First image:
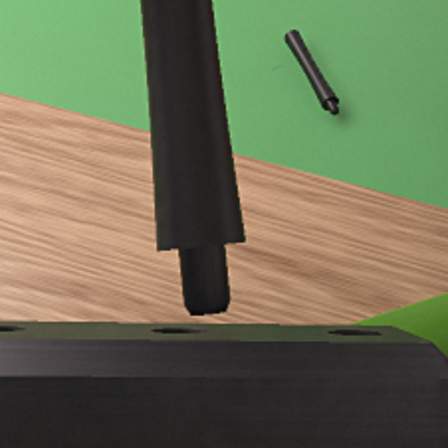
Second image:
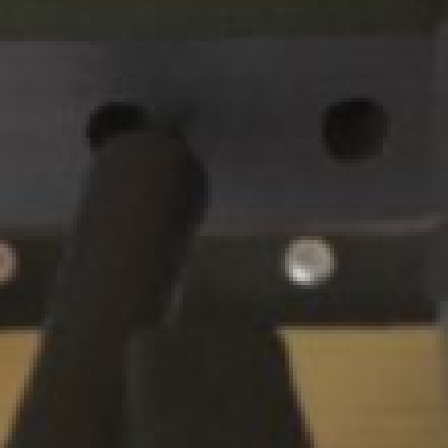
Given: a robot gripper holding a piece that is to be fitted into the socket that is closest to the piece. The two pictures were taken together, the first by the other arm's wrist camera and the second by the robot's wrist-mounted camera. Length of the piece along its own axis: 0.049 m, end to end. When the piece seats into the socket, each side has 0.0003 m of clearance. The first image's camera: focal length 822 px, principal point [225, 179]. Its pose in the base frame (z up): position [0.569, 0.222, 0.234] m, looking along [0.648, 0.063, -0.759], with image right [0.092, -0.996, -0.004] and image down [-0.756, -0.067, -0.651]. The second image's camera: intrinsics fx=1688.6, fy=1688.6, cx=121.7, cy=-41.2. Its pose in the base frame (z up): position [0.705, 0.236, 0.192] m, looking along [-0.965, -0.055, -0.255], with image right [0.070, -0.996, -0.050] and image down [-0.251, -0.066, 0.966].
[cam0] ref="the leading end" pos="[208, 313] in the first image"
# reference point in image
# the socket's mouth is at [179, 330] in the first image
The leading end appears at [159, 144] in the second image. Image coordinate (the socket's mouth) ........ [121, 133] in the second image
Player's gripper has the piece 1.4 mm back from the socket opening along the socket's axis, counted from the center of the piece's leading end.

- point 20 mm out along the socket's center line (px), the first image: [184, 86]
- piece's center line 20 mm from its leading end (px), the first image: [183, 71]
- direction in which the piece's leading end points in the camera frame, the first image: [0.10, 0.99, -0.07]
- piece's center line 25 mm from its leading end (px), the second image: [90, 389]
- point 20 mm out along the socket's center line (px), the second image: [110, 316]
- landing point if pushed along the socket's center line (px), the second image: [159, 133]
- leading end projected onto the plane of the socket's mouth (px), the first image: [208, 331]

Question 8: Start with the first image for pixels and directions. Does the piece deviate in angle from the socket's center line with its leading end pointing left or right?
right

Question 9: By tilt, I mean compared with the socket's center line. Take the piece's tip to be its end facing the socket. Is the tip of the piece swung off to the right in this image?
Yes.

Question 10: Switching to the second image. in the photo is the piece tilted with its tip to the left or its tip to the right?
right

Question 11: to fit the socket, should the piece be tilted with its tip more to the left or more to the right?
left
